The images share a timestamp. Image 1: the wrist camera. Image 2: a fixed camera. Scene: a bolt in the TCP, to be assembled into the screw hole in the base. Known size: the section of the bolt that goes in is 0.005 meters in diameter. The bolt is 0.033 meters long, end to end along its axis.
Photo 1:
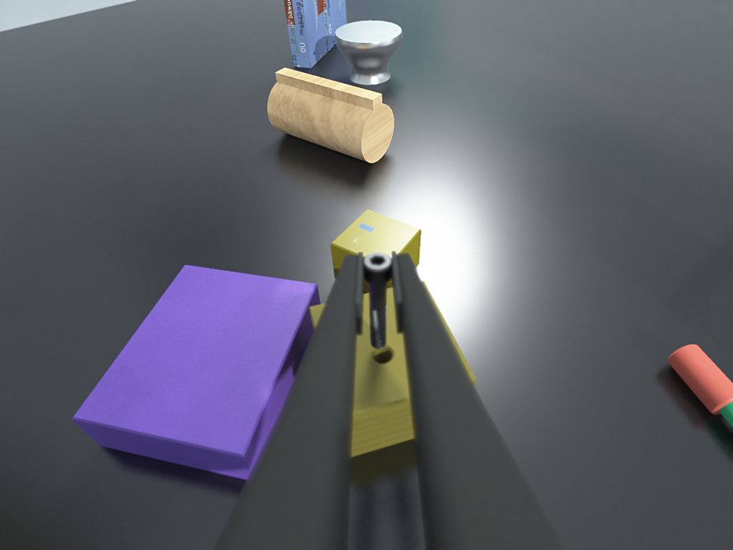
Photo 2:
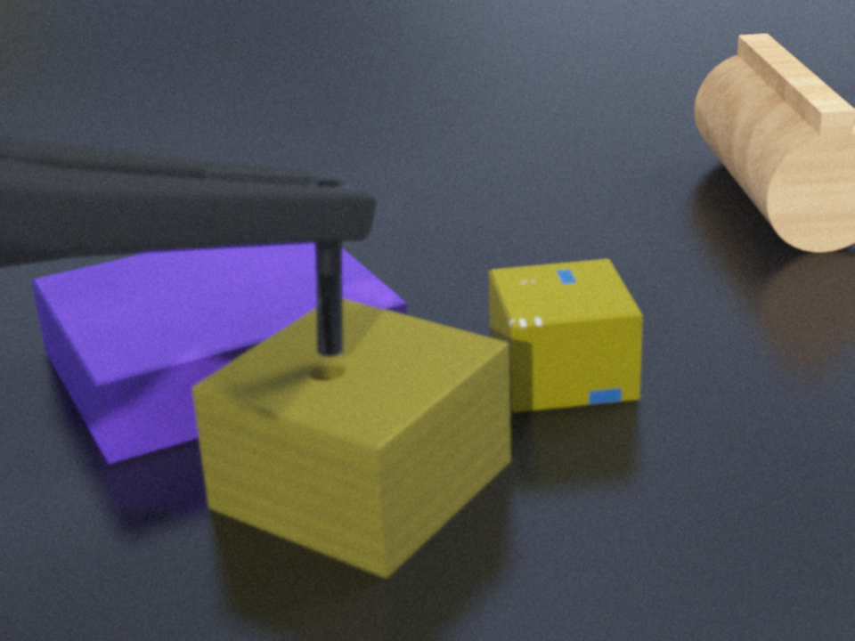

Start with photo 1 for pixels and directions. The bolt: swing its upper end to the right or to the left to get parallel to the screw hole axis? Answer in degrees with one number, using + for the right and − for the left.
-1.0
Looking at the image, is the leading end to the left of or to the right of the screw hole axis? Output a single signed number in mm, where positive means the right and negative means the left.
-1
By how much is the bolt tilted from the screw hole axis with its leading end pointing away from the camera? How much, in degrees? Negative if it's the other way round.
-3.8
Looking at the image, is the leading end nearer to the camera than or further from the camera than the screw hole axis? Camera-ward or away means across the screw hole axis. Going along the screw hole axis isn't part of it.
further
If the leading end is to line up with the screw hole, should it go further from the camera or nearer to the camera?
nearer
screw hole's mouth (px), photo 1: x=382, y=354
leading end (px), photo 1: x=378, y=343
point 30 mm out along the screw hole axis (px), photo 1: x=380, y=286
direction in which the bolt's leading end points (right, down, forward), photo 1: [0.02, 0.74, 0.67]
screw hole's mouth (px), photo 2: x=325, y=370
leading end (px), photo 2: x=330, y=351
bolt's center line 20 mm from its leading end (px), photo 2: x=328, y=251
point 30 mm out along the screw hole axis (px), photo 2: x=312, y=220
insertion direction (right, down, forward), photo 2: [0.04, 0.89, 0.46]
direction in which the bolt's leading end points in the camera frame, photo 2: [-0.02, 0.90, 0.43]
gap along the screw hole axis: 3 mm
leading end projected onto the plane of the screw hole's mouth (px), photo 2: x=331, y=364
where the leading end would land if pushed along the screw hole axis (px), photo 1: x=378, y=348
